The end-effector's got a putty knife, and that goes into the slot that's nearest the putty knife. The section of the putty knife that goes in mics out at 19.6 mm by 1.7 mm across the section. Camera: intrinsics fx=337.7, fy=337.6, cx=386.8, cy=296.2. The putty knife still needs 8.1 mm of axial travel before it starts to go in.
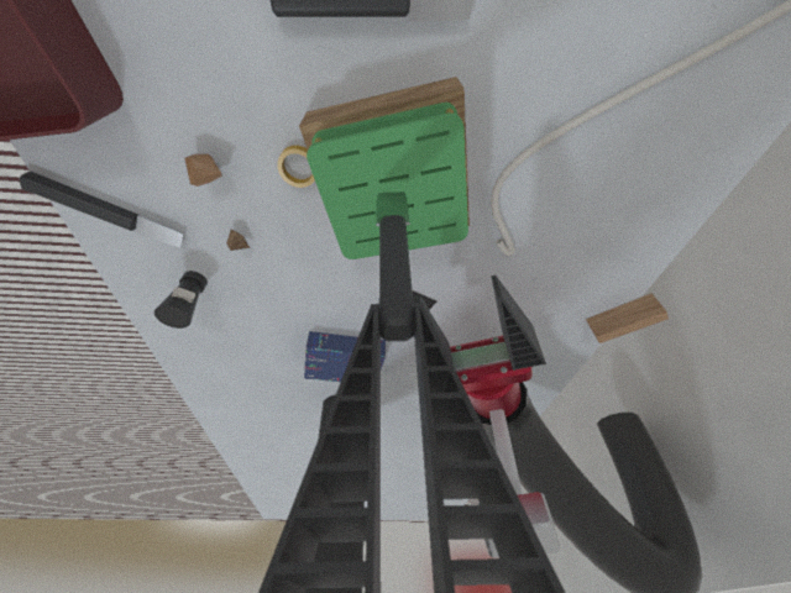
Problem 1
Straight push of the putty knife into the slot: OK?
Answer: No. Twist the putty knife 10 degrees counterclockwise, as seen from its tail end. Move the putty knife 2.1 mm right and 5.7 mm toward the camera. Then push it straight in.
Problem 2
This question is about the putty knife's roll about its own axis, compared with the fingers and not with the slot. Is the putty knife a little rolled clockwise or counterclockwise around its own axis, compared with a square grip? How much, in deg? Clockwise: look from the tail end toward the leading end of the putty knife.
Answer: 0 degrees
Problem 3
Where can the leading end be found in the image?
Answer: (391, 192)
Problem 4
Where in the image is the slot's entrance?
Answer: (394, 178)
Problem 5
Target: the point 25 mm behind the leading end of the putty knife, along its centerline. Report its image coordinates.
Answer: (392, 212)
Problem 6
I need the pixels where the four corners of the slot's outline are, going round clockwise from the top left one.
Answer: (378, 180), (408, 173), (409, 177), (379, 183)
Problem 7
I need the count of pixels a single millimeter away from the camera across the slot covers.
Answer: 1.4
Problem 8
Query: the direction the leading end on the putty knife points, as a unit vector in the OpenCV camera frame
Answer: [-0.01, -0.71, 0.71]
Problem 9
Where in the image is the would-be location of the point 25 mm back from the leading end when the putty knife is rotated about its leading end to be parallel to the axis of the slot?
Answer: (392, 212)
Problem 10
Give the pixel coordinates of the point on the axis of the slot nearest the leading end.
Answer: (394, 184)
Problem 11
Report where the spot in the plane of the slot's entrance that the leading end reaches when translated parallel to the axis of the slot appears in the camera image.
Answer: (391, 187)
